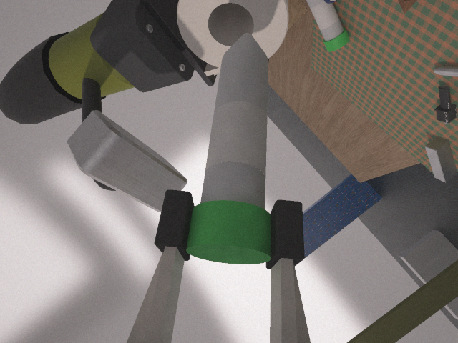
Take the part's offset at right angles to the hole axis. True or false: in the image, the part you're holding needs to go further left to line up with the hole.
True
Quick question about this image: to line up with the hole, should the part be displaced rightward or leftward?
It should be displaced leftward.
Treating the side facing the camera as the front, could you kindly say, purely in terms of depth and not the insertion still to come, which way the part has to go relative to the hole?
Toward the back
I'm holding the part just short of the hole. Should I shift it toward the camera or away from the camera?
I should shift it away from the camera.
